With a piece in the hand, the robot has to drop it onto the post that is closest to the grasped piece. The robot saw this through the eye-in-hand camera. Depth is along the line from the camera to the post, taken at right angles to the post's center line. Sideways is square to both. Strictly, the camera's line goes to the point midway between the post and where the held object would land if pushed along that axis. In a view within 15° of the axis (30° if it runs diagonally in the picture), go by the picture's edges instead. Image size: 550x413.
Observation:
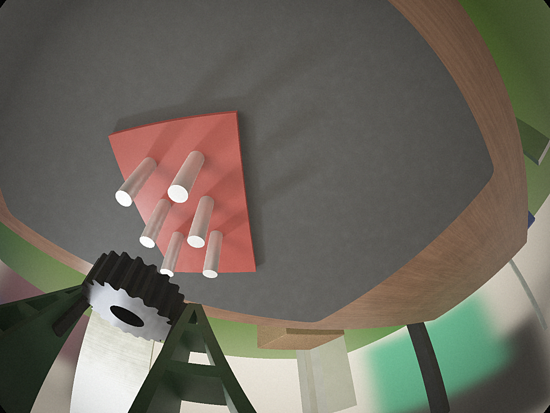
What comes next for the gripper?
Swing the piece's back end 5° to the right and 7° further from the camera, pivoting on its leading end. Move the piece 1 mm further from the camera. Then slide it straight on.
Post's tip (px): (177, 194)
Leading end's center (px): (138, 288)
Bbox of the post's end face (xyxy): [167, 184, 188, 202]
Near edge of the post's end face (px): (181, 186)
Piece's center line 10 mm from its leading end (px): (129, 310)
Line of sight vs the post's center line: 41°
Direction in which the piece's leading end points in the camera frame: [-0.06, -0.51, 0.86]
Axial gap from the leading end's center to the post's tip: 59 mm
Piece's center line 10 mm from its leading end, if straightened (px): (131, 312)
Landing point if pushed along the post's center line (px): (177, 192)
